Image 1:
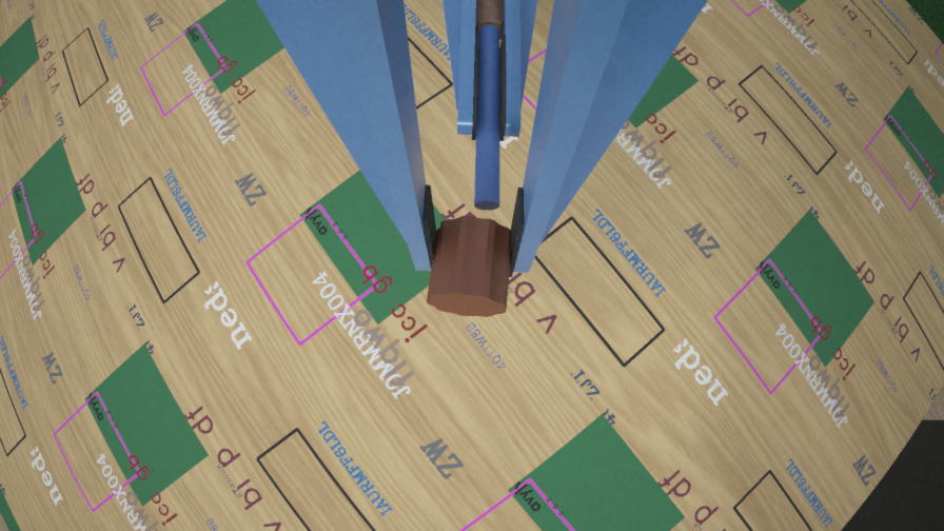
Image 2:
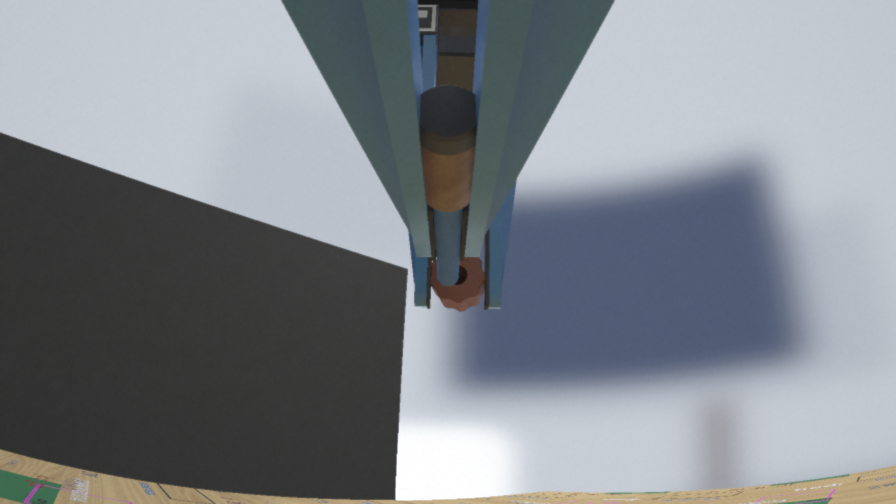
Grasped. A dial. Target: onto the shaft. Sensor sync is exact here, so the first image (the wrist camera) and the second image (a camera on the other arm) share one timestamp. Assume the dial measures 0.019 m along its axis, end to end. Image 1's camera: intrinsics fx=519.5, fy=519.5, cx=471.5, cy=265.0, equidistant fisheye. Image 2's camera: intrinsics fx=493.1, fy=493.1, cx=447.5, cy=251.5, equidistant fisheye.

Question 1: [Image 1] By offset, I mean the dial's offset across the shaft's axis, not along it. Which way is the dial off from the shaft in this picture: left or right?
left
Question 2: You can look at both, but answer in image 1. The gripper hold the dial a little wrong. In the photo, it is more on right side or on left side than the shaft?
Left side
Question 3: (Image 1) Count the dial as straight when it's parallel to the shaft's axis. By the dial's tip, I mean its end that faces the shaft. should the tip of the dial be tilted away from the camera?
no
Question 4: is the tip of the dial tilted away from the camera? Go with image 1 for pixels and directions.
yes
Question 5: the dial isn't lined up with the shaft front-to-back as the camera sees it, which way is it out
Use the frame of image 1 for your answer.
forward, toward the camera
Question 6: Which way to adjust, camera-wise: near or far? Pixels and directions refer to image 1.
Far.
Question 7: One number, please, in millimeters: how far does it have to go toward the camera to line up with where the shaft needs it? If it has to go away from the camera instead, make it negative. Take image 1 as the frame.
-3.3 mm
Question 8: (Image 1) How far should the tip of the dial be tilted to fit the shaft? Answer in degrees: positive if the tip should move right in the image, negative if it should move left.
-4°
